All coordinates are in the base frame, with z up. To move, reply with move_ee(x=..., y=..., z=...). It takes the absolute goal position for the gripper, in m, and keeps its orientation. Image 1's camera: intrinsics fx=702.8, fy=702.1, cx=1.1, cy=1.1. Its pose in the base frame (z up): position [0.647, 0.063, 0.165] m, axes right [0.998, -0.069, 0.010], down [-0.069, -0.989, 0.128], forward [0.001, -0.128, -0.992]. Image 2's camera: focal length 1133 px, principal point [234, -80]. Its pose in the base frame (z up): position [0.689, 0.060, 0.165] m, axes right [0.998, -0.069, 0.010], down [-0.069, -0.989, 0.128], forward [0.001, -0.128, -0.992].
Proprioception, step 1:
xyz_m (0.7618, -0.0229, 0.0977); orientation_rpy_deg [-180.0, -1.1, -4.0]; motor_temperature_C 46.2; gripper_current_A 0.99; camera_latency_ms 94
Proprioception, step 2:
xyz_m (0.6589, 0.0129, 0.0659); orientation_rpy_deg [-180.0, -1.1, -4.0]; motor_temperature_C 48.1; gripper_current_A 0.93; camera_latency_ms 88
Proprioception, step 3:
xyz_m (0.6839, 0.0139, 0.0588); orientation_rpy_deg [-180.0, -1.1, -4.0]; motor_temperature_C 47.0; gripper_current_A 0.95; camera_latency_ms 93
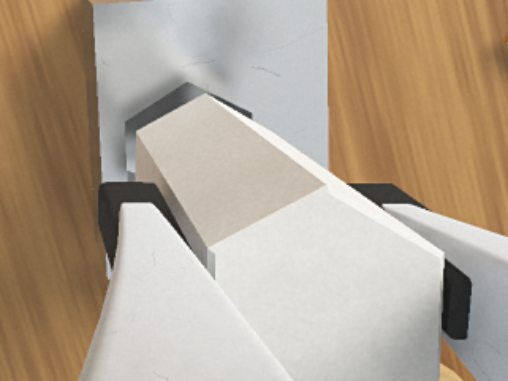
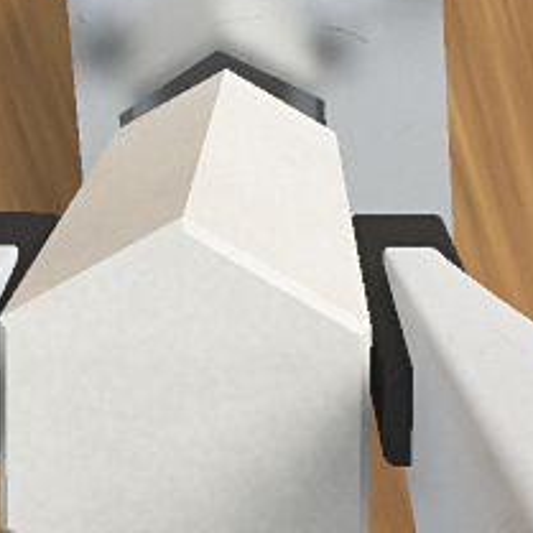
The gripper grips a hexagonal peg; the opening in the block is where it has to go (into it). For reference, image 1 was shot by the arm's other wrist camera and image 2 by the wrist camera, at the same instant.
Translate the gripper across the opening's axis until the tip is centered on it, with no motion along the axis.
move_ee(x=0.6839, y=0.0140, z=0.0588)
